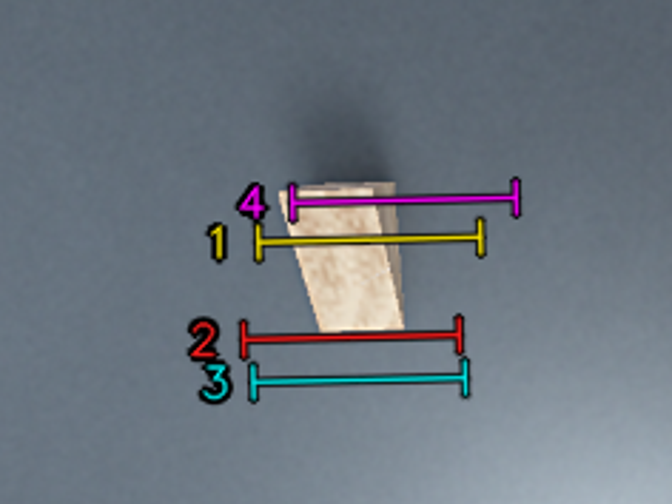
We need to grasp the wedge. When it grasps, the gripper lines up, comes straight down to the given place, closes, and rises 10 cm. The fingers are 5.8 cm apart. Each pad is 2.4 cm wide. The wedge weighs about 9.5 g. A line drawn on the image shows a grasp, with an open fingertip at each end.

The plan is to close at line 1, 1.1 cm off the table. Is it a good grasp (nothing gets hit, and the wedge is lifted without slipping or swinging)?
Yes.
